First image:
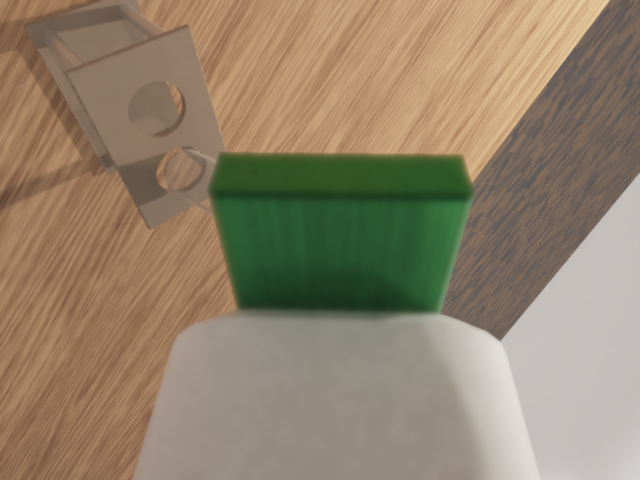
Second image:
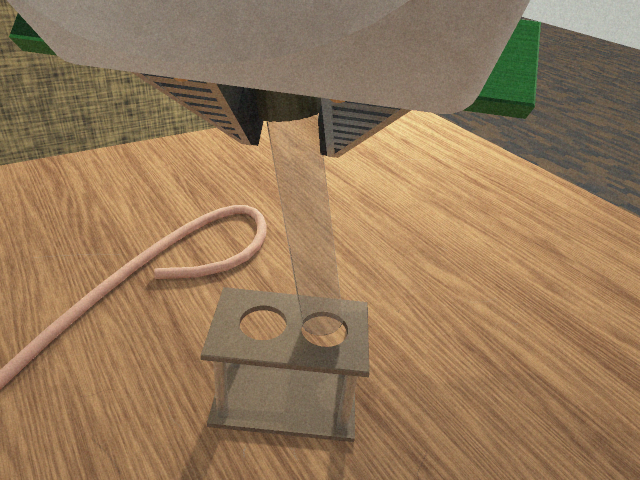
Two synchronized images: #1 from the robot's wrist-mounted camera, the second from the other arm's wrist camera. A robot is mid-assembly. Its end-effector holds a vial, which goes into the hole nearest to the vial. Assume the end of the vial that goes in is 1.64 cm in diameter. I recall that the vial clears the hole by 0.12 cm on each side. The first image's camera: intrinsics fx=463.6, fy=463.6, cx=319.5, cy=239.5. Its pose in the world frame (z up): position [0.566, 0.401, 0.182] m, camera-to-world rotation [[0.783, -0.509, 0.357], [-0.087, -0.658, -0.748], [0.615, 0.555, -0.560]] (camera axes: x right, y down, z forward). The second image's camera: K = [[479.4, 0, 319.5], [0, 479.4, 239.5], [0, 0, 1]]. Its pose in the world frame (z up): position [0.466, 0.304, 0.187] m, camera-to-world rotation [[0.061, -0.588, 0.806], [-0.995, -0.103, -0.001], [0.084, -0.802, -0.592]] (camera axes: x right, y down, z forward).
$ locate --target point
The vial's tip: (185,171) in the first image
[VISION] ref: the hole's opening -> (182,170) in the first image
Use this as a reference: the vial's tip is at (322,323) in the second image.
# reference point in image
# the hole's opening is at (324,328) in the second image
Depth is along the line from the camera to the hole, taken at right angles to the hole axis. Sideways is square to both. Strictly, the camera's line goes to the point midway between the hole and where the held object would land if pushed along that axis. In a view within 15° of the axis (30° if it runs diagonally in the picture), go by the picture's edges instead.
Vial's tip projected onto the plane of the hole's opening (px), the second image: (322,328)
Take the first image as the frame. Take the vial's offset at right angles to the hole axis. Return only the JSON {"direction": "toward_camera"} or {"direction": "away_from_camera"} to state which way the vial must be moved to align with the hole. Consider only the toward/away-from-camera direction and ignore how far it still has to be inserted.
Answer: {"direction": "away_from_camera"}
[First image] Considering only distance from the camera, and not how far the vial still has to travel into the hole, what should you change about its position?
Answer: Move it farther from the camera
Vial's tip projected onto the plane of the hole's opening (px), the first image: (181,168)
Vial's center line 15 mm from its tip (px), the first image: (207,183)
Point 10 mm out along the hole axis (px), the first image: (195,184)
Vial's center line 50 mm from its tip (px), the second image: (306,209)
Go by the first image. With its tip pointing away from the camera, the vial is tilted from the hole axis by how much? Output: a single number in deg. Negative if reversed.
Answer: +10
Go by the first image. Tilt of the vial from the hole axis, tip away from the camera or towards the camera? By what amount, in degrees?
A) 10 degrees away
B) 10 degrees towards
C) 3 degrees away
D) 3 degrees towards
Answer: A
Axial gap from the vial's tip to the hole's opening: 2.8 mm
